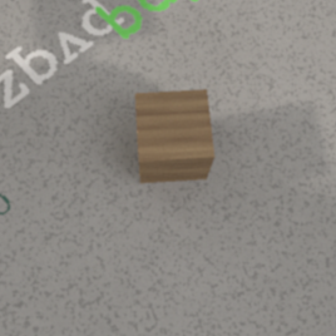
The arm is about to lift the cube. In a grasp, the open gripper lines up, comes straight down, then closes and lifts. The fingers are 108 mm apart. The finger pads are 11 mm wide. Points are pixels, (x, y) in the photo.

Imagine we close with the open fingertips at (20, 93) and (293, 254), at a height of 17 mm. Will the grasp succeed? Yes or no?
No
